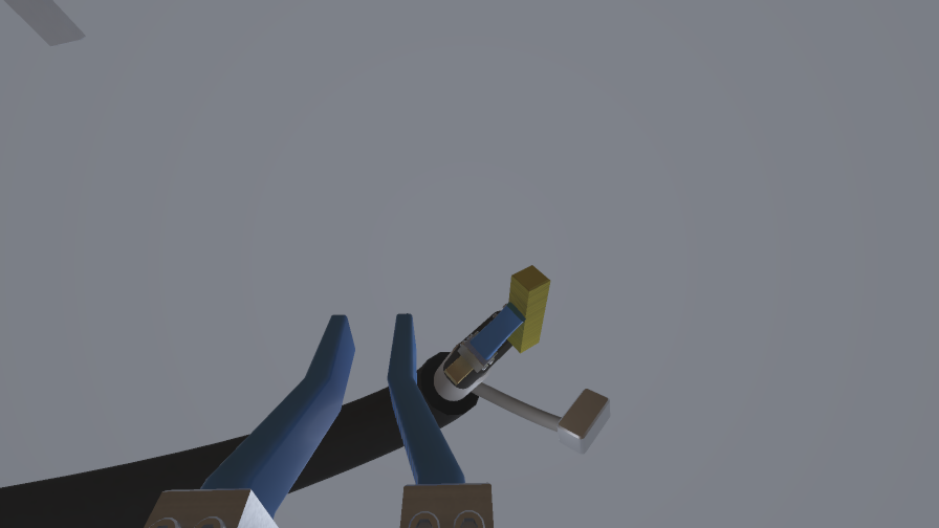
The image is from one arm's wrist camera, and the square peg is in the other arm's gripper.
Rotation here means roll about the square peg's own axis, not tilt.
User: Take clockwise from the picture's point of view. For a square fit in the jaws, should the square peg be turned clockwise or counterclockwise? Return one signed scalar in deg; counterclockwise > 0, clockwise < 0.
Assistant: 14
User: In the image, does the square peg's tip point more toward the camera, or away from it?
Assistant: toward
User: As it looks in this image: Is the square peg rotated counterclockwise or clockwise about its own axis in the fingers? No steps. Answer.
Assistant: clockwise
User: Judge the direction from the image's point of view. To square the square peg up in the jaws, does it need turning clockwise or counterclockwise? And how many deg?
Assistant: 14 degrees counterclockwise
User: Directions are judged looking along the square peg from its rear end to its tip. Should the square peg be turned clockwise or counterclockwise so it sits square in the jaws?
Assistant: clockwise
